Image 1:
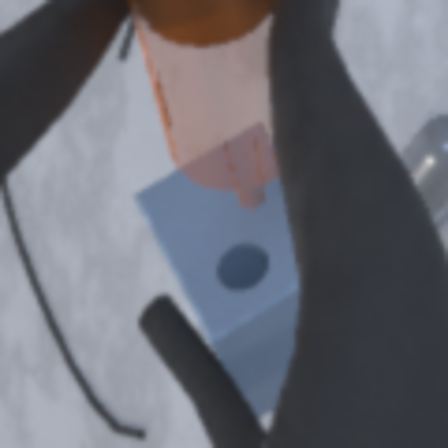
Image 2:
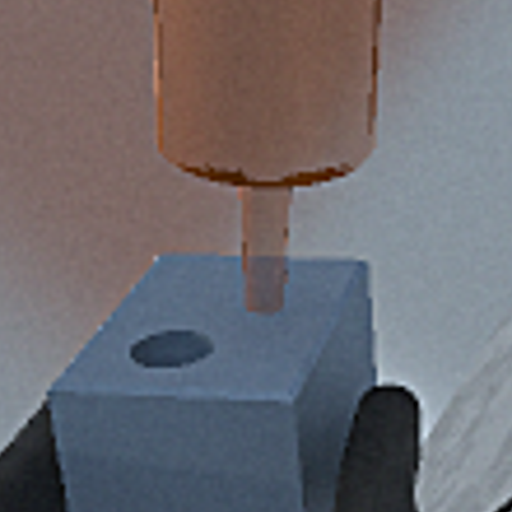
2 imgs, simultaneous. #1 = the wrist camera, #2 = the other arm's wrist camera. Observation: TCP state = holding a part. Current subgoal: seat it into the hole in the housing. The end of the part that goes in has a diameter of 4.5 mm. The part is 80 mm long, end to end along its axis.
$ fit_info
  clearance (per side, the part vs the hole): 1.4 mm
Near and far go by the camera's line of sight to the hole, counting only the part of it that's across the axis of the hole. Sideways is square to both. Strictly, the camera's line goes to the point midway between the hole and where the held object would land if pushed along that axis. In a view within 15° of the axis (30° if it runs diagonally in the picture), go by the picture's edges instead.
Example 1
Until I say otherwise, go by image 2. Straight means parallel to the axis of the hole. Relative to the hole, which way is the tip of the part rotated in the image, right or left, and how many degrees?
Left, 5 degrees
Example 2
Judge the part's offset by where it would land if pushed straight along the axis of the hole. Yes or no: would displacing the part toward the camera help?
Yes
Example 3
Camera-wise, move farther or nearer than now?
Nearer
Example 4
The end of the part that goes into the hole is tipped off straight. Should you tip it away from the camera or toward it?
toward
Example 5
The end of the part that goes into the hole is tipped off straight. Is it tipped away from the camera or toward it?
away
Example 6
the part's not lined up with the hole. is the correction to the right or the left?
to the left
